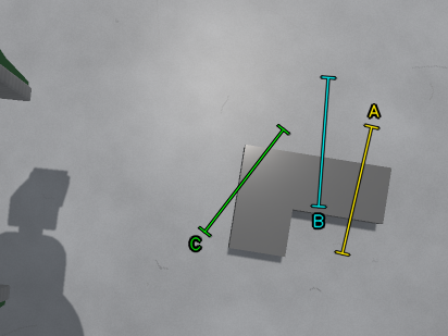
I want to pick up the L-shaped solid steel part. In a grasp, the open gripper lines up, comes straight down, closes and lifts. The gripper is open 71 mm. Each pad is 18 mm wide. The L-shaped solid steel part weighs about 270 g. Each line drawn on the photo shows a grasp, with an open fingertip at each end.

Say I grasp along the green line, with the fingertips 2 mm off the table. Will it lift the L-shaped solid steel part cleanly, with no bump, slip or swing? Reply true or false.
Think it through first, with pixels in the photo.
Open fingertips: [204, 231] and [283, 129]
Way in: clear.
The fingers overlap it by 9 mm from their tips.
They meet a corner or a slope.
That's too steep for friction to hold.
Answer: false
